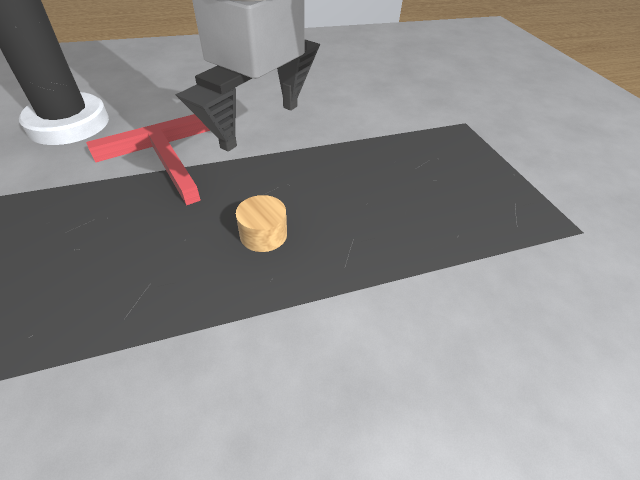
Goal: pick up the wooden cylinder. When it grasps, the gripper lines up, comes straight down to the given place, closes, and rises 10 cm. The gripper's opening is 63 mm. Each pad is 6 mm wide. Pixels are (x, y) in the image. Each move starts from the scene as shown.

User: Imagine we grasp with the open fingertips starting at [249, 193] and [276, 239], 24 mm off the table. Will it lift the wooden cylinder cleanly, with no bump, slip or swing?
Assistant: Yes

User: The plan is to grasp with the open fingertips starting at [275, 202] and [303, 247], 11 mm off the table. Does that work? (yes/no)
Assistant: no

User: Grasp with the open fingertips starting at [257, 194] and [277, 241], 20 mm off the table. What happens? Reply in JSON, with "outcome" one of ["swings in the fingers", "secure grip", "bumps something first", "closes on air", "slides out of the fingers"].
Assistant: {"outcome": "secure grip"}
